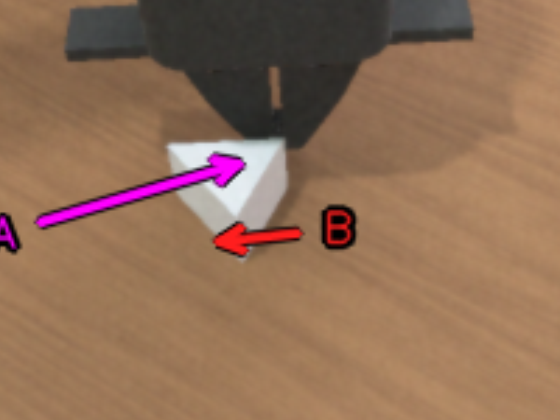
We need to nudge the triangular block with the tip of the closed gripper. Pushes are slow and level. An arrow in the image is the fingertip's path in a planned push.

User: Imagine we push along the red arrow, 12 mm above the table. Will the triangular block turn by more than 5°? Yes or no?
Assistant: Yes
